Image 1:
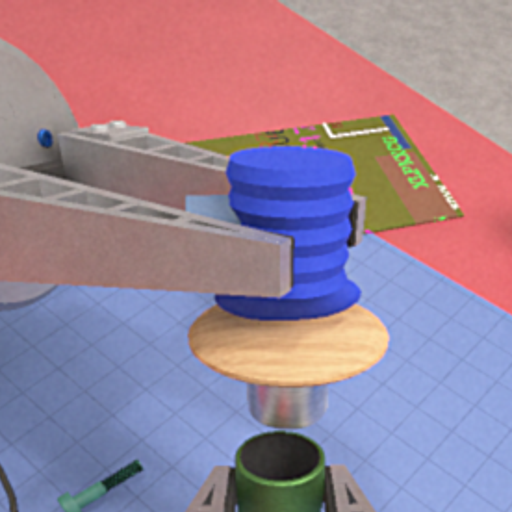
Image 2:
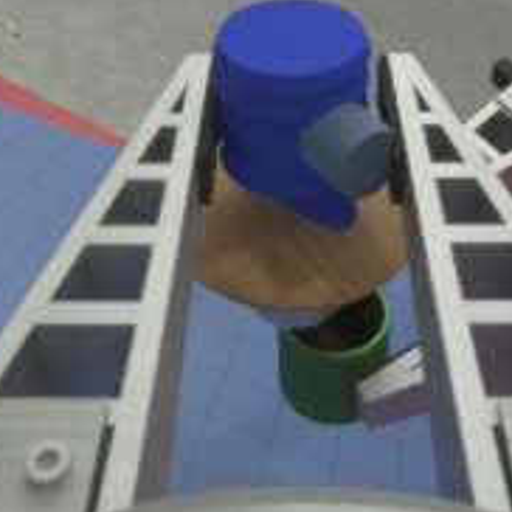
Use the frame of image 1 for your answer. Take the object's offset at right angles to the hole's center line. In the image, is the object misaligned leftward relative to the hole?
No
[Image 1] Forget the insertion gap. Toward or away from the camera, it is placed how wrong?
Too far away from the camera
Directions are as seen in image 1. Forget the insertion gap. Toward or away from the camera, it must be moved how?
Toward the camera
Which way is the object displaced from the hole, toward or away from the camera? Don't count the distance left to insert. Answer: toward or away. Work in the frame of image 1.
away
